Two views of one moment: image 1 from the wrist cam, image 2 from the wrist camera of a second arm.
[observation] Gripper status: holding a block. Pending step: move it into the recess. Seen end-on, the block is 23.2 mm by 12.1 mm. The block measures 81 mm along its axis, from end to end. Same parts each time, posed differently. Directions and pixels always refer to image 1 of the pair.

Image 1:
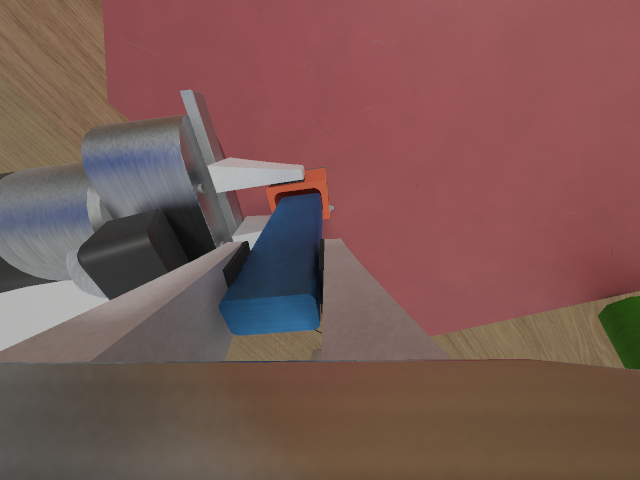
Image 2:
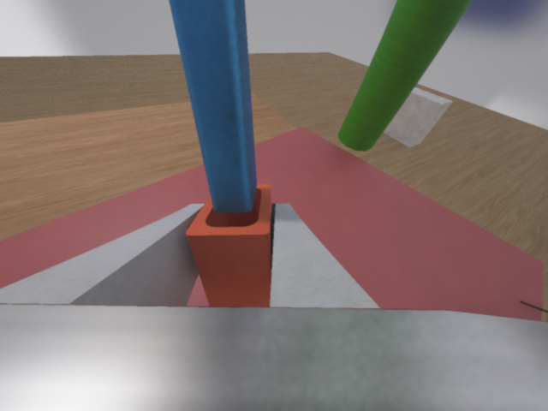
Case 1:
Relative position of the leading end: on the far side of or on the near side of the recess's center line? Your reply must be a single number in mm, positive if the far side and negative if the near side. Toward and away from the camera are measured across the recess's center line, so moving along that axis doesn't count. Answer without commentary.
-0.6
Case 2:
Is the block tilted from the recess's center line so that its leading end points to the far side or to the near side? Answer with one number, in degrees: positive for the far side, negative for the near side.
0.1
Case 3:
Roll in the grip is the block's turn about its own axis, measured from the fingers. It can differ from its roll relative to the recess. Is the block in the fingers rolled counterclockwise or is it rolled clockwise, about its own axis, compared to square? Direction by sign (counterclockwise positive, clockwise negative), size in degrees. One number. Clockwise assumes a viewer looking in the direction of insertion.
5.2
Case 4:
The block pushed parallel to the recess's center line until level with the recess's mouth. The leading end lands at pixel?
(302, 203)

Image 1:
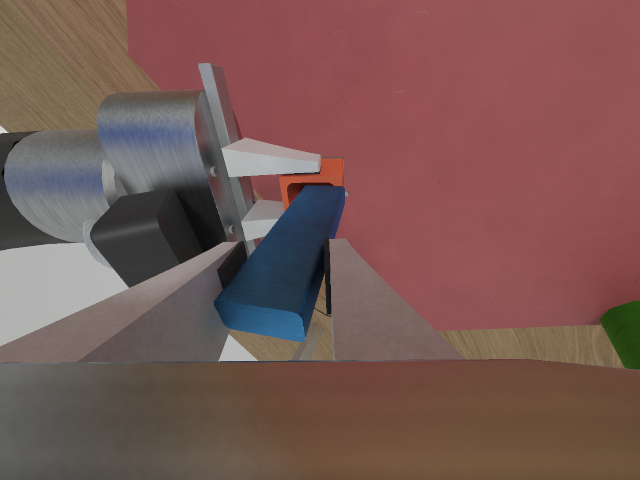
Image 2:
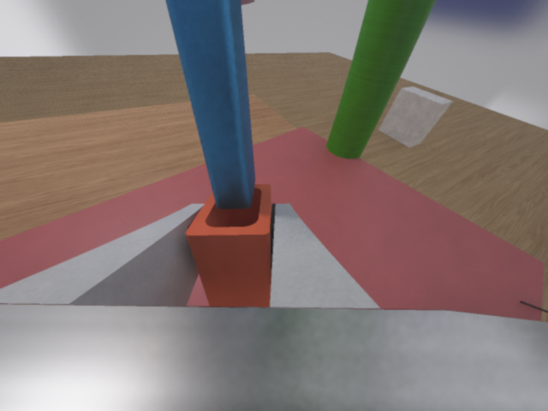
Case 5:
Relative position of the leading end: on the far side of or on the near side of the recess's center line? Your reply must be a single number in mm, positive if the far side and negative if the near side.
-3.5
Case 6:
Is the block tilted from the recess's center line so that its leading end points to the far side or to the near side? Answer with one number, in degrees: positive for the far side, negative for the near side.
-1.8
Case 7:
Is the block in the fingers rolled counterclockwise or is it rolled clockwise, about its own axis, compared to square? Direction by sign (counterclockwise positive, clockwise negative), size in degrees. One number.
0.4
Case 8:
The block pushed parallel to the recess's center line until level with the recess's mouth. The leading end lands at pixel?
(324, 195)

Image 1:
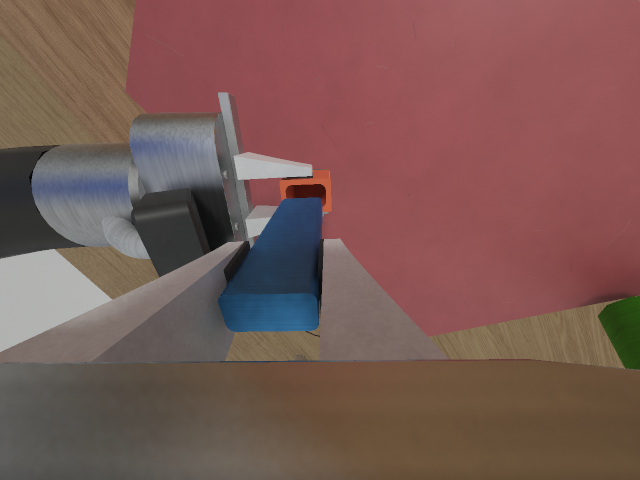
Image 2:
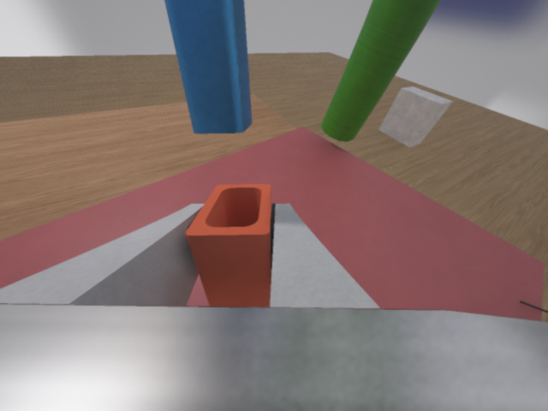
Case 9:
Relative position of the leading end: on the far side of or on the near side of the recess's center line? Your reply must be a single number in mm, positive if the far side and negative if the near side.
0.2
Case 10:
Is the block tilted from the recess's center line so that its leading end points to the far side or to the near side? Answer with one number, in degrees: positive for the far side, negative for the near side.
0.0
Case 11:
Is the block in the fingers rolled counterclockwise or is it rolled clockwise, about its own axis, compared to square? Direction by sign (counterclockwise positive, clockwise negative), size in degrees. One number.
0.0
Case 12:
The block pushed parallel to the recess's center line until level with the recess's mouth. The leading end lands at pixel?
(305, 196)
